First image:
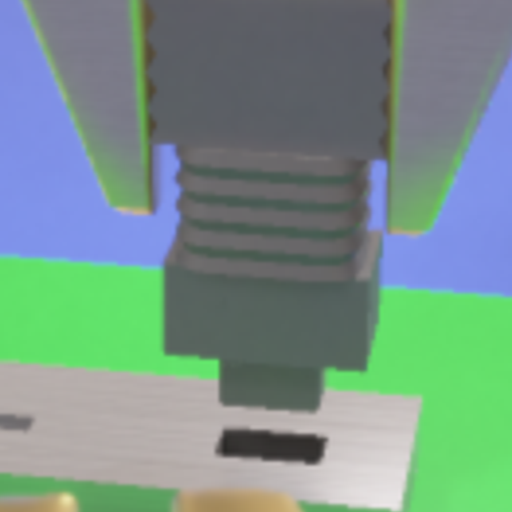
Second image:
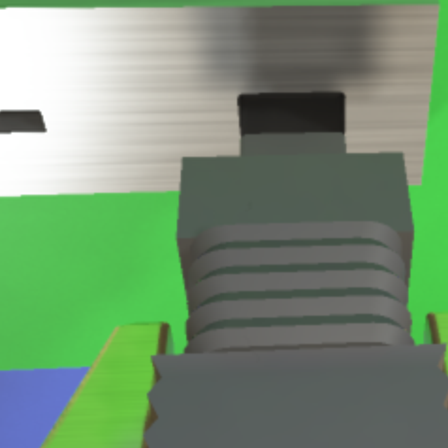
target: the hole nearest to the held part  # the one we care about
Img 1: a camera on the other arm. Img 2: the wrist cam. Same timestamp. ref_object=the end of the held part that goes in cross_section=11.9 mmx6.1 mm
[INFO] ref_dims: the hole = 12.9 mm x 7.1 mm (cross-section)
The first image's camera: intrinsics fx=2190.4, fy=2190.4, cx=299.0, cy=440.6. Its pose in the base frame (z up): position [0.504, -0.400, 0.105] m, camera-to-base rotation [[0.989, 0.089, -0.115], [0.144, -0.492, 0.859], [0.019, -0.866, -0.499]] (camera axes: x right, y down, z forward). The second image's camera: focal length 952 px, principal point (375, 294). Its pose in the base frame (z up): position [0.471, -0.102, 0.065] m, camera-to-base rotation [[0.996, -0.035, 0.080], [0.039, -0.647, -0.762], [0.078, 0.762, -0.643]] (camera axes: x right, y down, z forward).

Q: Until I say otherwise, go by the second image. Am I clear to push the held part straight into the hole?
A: Yes. It's lined up and straight, so guide it straight in.
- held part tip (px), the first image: (272, 397)
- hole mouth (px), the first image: (271, 445)
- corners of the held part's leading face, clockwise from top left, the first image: (229, 382), (323, 390), (316, 413), (220, 405)
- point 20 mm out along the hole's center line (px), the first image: (273, 294)
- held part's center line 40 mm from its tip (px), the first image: (277, 75)
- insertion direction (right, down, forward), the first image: [-0.02, 0.87, 0.50]
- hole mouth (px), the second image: (292, 116)
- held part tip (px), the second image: (293, 152)
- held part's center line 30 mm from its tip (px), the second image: (300, 361)
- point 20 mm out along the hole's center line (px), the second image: (296, 236)
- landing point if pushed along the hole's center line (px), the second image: (292, 116)
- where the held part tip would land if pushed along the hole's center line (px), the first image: (271, 445)
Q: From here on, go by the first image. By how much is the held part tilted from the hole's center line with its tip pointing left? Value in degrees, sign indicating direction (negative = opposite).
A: 0
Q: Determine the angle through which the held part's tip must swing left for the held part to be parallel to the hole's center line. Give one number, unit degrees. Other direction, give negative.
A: 0
